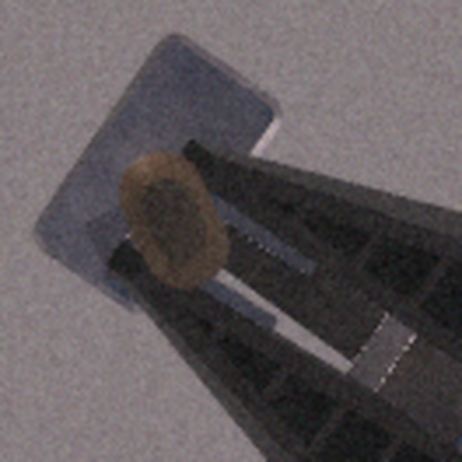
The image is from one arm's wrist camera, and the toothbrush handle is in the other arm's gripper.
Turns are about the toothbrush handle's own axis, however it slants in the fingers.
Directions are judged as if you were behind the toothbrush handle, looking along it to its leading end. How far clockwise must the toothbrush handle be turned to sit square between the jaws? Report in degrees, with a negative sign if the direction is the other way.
30

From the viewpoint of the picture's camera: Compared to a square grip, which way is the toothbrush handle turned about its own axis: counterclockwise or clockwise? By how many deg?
clockwise, 30°

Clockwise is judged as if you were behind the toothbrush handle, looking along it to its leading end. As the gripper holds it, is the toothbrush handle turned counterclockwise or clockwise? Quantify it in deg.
counterclockwise, 30°

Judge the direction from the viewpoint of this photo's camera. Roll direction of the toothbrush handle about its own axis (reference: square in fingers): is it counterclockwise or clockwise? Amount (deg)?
clockwise, 30°
